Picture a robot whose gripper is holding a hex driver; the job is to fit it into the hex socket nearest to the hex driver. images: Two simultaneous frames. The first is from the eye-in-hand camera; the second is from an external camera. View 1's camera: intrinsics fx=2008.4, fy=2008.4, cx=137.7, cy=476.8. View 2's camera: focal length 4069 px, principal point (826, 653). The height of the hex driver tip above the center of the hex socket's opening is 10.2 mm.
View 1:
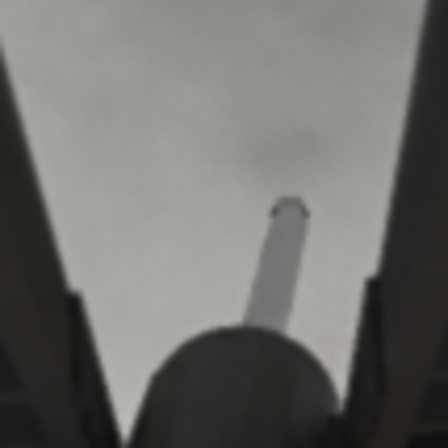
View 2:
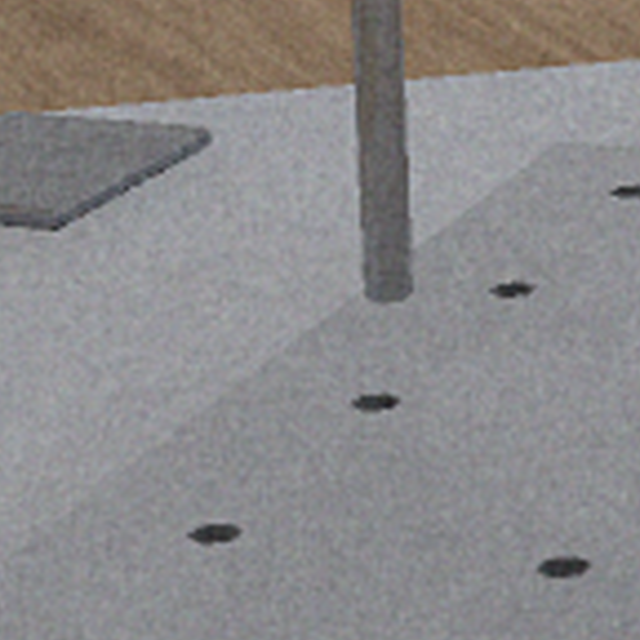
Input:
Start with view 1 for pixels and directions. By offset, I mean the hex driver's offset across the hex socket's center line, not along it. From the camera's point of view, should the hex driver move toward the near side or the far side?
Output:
Toward the far side.

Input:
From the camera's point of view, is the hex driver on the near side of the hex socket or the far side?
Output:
The near side.

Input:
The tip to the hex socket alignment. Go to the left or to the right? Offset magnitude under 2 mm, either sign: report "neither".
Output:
neither

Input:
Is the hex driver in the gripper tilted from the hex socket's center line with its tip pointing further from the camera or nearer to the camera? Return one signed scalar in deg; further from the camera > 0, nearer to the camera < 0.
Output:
1

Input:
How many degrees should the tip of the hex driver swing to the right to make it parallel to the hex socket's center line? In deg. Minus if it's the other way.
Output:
-3

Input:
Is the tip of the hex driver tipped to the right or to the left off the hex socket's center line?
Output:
Right

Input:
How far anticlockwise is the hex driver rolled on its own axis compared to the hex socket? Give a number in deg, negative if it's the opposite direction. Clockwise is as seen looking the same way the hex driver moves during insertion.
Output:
4
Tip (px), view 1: (289, 222)
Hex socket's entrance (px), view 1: (289, 214)
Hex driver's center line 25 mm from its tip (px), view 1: (273, 291)
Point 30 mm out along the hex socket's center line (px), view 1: (287, 300)
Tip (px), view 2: (388, 298)
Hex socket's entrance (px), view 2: (375, 402)
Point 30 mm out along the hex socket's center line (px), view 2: (346, 82)
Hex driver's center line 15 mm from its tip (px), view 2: (381, 134)
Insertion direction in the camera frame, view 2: [0.04, 0.91, 0.40]
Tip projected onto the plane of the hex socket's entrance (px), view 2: (397, 404)
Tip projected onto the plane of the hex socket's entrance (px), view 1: (290, 196)
